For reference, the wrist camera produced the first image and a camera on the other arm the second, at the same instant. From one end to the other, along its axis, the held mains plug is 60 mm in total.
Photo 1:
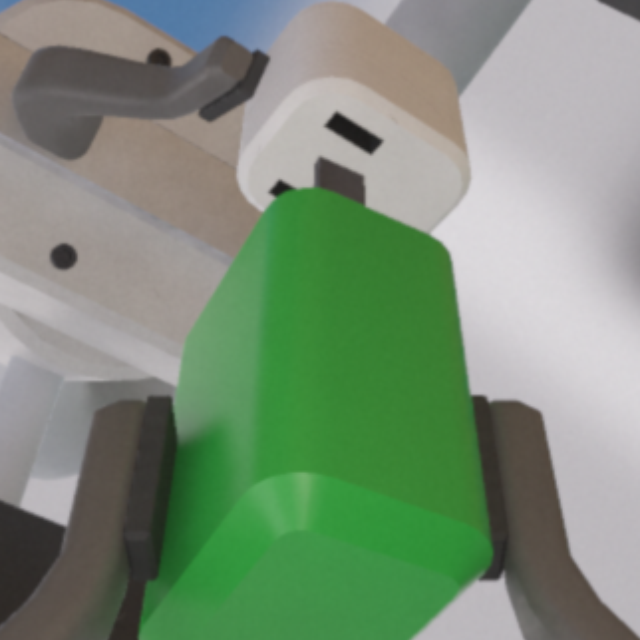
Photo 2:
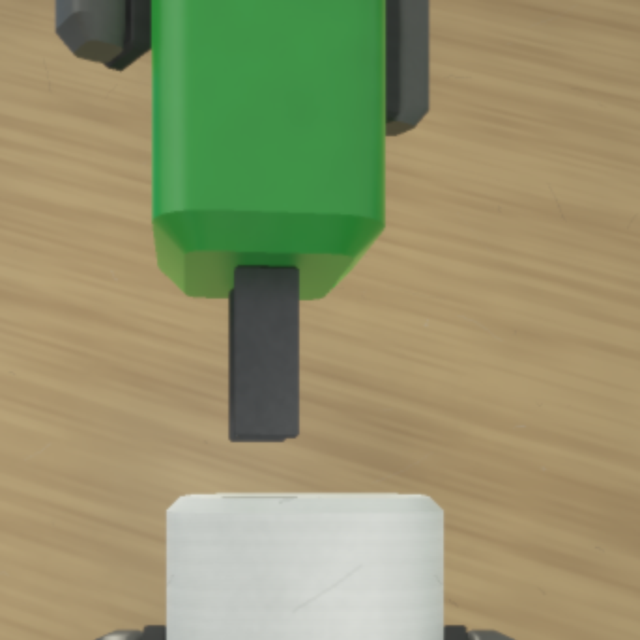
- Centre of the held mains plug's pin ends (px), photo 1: (315, 204)

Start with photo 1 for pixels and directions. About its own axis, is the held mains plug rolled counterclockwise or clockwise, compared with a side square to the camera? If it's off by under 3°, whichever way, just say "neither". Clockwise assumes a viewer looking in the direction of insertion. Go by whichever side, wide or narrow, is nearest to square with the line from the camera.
Clockwise
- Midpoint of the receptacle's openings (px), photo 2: (262, 495)
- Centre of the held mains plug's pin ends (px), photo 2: (261, 440)

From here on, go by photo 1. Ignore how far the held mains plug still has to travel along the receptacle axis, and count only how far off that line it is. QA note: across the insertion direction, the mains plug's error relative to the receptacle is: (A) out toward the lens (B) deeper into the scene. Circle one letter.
B

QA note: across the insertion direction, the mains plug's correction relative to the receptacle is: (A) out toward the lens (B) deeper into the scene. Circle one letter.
A
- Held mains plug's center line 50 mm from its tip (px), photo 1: (309, 535)
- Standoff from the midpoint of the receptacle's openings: 6 mm

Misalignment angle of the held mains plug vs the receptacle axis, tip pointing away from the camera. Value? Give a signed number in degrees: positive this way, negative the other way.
0
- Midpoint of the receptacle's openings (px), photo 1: (325, 167)
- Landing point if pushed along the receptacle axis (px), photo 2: (261, 496)
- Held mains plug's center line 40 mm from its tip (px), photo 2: (261, 59)
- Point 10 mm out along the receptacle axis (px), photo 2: (262, 402)

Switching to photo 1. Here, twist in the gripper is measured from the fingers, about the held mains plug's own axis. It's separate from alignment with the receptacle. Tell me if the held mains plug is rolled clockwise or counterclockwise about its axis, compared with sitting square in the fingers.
Clockwise

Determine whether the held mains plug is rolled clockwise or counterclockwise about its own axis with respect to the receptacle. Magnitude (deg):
Counterclockwise, 8°

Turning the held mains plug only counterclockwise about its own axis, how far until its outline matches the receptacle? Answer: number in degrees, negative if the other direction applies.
-8

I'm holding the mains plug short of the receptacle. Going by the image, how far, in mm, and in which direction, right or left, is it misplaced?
1 mm, left

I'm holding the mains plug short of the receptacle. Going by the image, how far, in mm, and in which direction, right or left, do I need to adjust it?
1 mm, right
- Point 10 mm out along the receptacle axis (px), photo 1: (324, 213)
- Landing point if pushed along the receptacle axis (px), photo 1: (316, 178)
